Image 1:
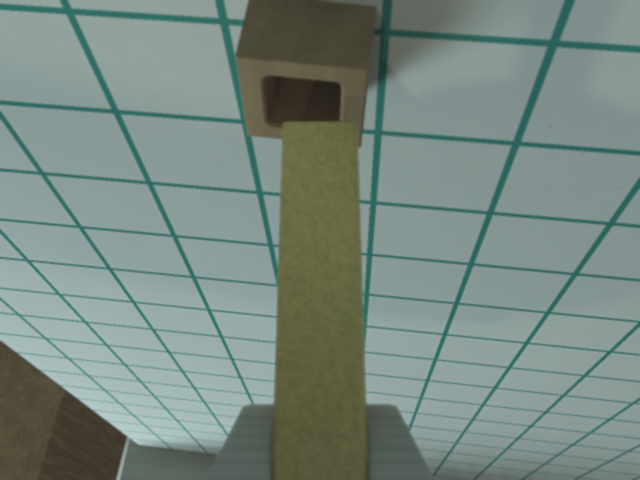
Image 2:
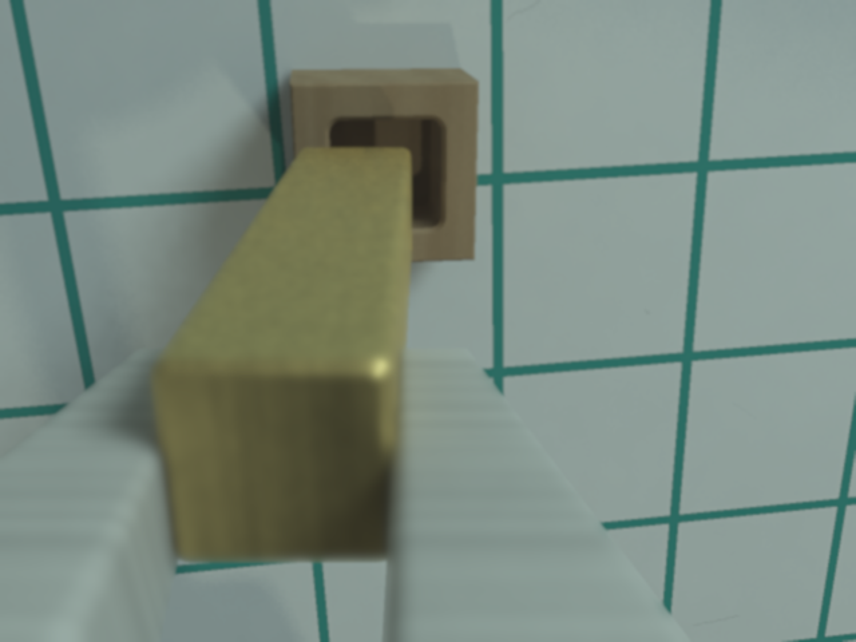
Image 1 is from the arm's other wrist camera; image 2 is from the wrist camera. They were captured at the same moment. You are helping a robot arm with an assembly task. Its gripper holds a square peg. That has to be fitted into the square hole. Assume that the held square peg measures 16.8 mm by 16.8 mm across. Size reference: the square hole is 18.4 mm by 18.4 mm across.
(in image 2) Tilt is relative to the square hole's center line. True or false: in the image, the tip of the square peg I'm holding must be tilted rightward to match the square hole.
False

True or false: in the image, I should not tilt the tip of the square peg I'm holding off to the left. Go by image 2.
False

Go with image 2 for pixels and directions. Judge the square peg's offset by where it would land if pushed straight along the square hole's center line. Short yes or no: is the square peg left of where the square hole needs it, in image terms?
Yes

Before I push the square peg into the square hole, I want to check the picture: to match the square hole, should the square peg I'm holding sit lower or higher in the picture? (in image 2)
higher

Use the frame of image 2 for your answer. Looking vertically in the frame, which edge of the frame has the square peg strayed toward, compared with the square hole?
The bottom edge
